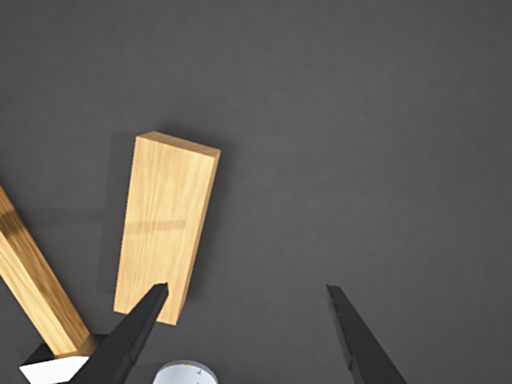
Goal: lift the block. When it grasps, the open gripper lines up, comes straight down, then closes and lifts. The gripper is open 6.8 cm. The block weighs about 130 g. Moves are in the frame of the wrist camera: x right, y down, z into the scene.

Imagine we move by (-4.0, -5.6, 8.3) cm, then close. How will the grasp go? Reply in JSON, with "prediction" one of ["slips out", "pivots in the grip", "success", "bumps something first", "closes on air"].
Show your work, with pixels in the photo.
Open fingertips: (150, 173) and (242, 173)
Their height above the table: 1.0 cm
Way in: a finger hits the block at (139, 184).
Answer: {"prediction": "bumps something first"}
